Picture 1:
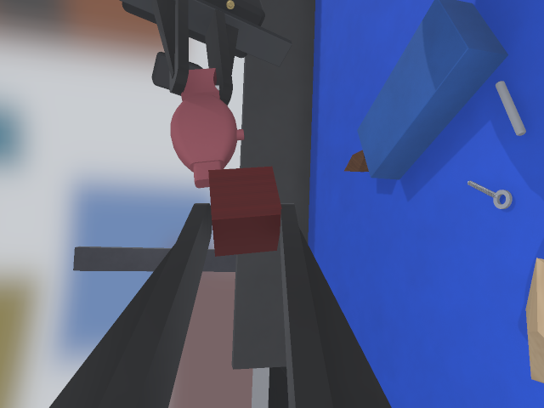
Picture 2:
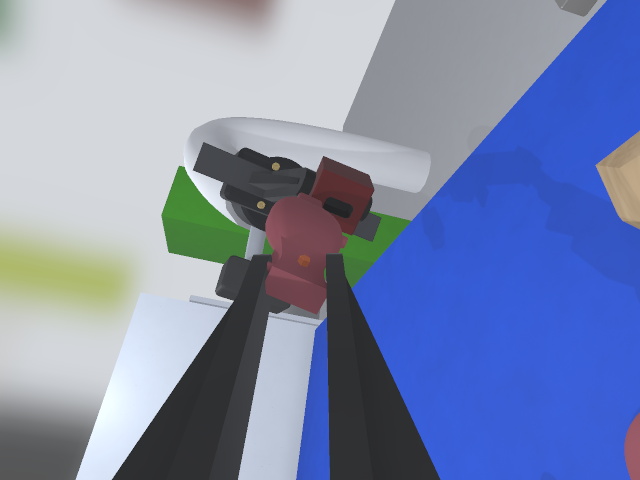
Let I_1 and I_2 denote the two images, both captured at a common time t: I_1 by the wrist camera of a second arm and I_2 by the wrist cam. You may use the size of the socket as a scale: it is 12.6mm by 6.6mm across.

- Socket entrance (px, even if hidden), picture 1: (242, 184)
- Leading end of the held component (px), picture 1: (209, 183)
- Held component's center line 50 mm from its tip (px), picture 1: (201, 102)
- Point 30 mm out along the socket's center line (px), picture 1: (234, 135)
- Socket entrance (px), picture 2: (338, 207)
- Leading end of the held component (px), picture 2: (309, 201)
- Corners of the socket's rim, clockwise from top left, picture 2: (327, 195), (354, 206), (348, 219), (321, 209)
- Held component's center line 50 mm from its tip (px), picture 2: (300, 256)
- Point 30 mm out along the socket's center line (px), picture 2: (341, 236)
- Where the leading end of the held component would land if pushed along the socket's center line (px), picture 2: (309, 201)
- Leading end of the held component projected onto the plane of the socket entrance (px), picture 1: (209, 183)

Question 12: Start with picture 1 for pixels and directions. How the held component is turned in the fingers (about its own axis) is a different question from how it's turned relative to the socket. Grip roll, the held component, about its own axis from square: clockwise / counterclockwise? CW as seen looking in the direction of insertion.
Clockwise

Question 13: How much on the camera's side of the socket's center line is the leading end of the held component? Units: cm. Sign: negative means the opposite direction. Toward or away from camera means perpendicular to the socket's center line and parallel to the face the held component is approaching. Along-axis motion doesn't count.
0.26

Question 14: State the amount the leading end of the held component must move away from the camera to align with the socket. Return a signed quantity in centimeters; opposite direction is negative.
0.26

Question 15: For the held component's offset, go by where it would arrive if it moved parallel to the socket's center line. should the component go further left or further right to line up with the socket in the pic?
further right

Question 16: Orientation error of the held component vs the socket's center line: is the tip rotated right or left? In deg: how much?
Right, 1°

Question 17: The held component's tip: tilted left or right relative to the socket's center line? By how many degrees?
Right, 1°

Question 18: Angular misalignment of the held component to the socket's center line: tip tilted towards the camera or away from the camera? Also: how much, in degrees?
Away, 1°

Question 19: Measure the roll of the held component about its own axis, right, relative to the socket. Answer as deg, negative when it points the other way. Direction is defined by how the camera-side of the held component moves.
-3

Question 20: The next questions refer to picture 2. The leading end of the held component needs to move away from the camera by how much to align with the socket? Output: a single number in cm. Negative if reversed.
0.32

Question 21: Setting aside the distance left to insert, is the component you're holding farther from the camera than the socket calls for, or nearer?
Nearer

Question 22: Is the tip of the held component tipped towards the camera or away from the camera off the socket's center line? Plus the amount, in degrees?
Towards, 1°
